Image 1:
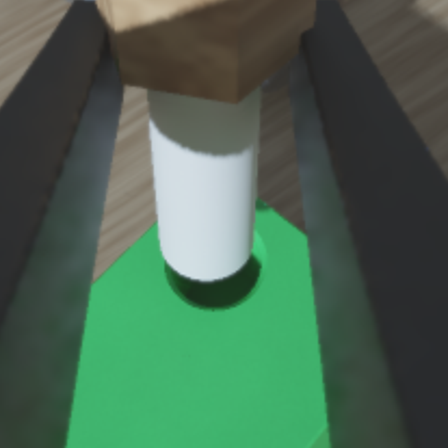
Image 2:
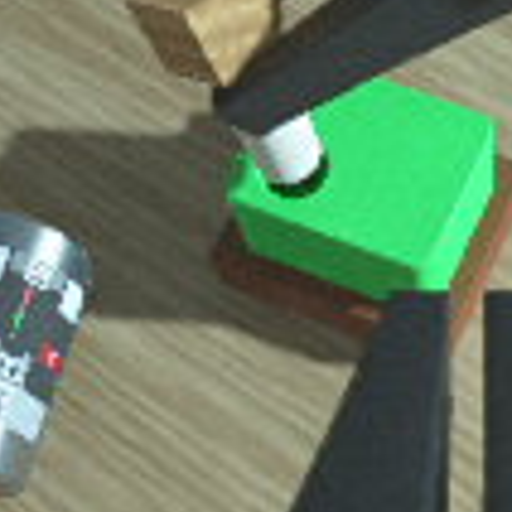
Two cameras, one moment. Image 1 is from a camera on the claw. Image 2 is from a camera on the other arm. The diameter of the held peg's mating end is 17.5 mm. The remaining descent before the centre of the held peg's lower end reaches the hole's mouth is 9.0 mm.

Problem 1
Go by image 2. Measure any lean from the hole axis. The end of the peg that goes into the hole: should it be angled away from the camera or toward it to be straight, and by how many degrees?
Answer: Away from the camera, 3°
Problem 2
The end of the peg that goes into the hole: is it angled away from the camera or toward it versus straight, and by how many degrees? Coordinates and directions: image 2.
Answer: Toward the camera, 3°
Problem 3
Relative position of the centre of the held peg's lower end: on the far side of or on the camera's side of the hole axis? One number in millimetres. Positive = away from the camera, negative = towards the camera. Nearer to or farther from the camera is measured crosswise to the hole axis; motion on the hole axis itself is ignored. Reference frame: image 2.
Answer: -1.1
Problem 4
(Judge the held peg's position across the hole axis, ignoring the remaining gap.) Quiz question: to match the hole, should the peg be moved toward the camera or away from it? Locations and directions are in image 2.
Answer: Away from it
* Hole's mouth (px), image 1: [215, 261]
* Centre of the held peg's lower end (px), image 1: [206, 238]
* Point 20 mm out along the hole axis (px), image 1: [208, 212]
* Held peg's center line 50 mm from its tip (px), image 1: [203, 51]
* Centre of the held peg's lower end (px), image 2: [288, 154]
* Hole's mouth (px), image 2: [293, 167]
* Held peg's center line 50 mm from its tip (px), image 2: [231, 45]
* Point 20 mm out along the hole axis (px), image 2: [282, 129]
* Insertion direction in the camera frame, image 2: [0.00, 0.35, 0.94]
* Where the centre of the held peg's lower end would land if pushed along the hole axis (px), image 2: [292, 171]
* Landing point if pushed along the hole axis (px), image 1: [210, 258]
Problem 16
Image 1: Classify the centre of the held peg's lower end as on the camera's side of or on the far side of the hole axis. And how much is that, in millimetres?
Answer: Far side, 0.6 mm
